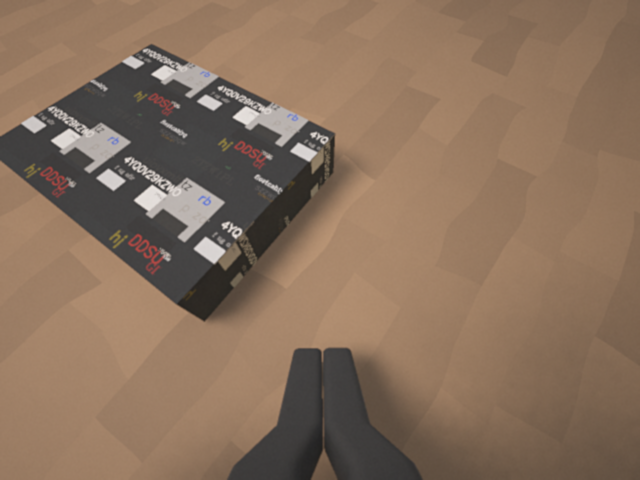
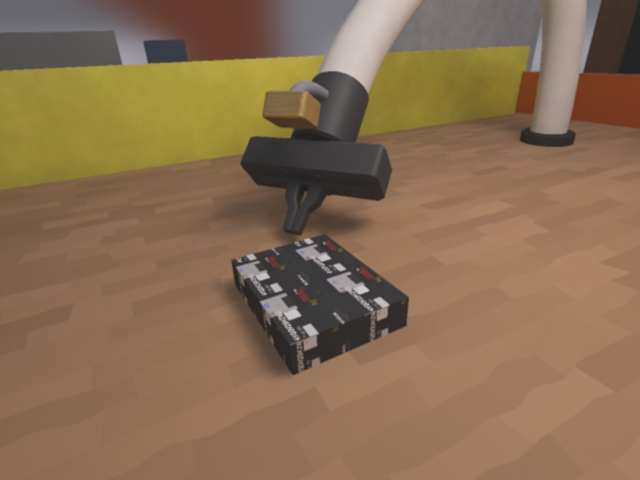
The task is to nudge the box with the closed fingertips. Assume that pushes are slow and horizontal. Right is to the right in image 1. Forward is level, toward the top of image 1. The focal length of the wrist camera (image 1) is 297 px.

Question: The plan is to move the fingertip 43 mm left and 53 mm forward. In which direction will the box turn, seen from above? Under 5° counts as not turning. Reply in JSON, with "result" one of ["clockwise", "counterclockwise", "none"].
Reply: {"result": "none"}
